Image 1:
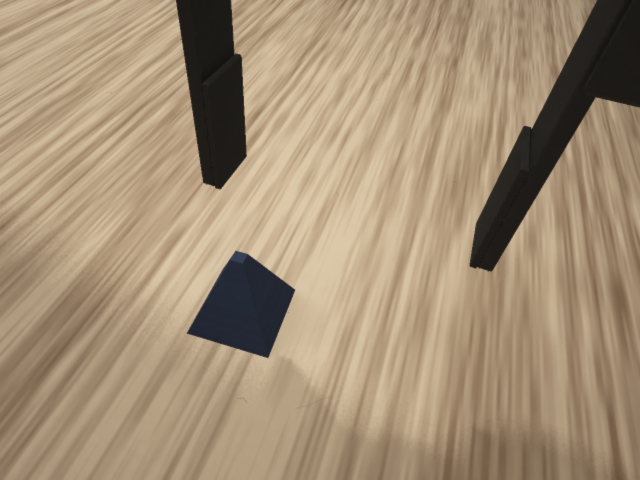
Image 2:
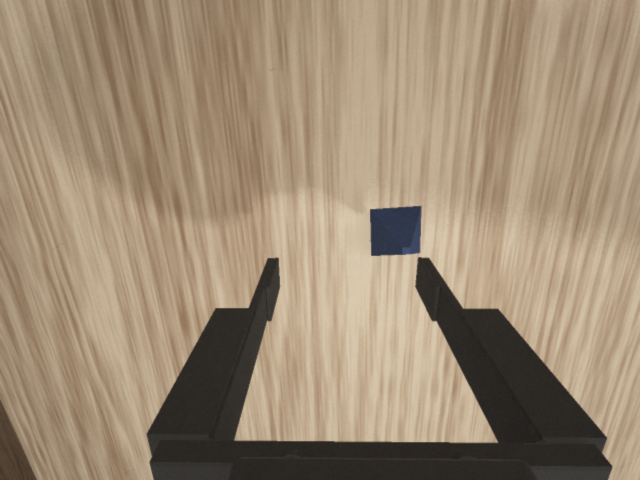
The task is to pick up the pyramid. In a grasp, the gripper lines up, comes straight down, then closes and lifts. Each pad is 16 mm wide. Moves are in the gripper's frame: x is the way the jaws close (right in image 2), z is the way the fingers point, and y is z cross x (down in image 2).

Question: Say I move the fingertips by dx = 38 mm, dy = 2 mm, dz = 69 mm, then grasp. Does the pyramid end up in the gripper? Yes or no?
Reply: Yes

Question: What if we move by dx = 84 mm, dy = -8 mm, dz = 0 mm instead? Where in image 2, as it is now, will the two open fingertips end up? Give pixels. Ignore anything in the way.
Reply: [455, 257] and [597, 256]

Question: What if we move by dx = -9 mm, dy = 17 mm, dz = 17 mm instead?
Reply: [268, 287] and [389, 287]

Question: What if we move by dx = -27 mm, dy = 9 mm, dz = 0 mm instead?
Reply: [226, 288] and [359, 288]

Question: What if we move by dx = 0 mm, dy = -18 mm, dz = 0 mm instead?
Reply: [277, 236] and [419, 236]
